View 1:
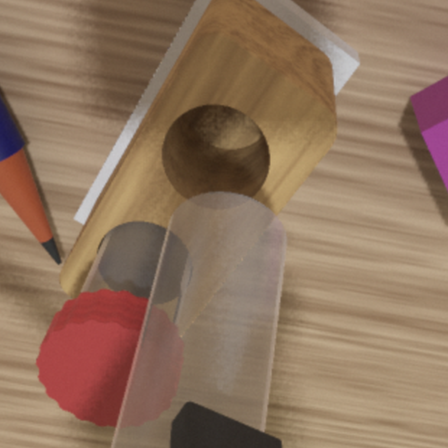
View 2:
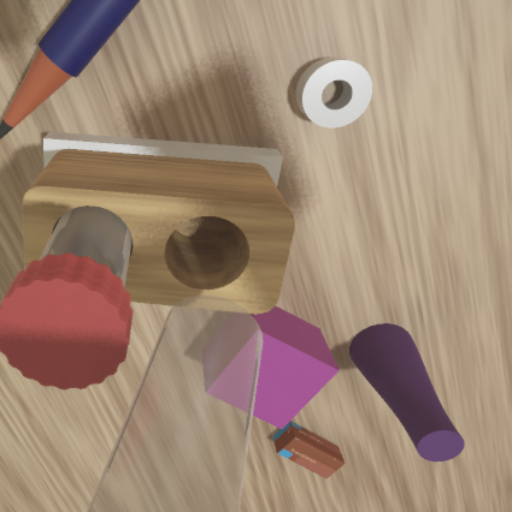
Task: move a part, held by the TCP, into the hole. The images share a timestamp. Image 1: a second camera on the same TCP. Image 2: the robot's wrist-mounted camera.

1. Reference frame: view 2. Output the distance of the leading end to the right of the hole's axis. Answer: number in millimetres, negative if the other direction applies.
-1
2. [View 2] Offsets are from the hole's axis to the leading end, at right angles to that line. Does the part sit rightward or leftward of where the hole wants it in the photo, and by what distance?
Leftward, 1 mm
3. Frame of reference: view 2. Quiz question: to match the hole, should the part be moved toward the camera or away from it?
Toward it
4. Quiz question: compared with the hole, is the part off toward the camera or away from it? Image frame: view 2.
Away from it
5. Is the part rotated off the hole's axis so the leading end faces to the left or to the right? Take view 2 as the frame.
Right
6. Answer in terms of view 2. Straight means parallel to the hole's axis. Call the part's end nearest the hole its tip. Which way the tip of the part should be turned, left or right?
It should be turned to the left.
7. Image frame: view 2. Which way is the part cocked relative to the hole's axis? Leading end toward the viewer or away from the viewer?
Toward
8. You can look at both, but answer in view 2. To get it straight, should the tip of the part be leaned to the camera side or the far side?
Lean it 2° to the far side.
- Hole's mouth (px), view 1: [215, 159]
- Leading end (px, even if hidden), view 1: [227, 235]
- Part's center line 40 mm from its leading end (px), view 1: [199, 384]
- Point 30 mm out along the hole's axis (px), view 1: [202, 215]
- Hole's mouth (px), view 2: [206, 254]
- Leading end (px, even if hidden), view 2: [213, 332]
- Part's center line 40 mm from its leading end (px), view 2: [178, 459]
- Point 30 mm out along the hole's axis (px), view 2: [214, 306]
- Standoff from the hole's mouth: 33 mm
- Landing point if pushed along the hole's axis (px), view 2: [205, 272]
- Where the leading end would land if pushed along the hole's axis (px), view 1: [238, 172]
